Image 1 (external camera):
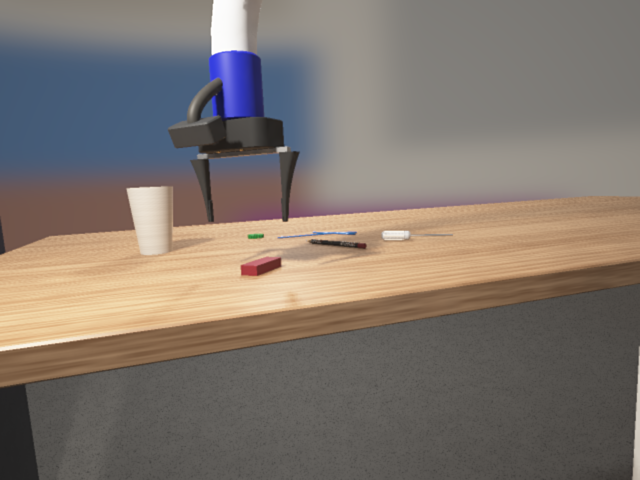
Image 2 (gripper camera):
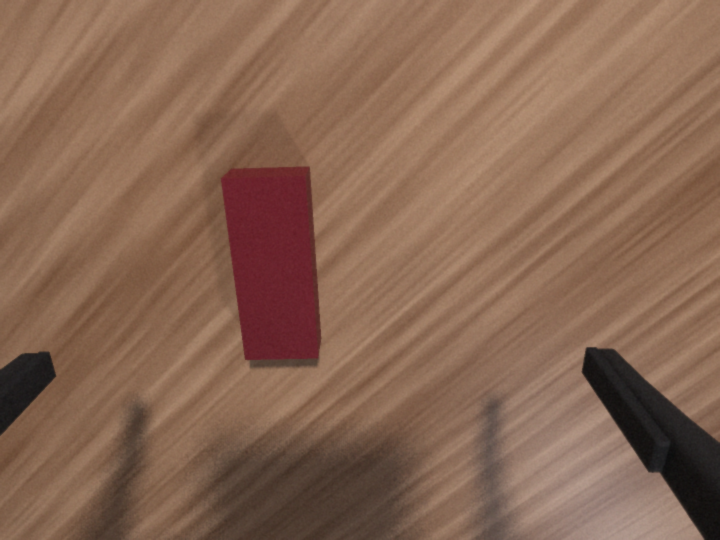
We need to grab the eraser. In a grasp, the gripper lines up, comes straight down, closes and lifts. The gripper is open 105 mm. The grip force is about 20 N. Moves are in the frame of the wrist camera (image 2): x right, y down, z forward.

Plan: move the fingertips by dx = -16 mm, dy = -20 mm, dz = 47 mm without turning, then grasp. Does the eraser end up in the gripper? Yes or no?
Yes

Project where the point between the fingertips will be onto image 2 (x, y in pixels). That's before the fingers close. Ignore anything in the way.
[275, 261]

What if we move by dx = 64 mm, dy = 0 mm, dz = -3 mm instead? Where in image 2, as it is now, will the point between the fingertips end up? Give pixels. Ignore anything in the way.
[647, 363]

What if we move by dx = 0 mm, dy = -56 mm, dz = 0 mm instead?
[316, 76]

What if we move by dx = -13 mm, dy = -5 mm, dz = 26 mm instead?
[272, 321]
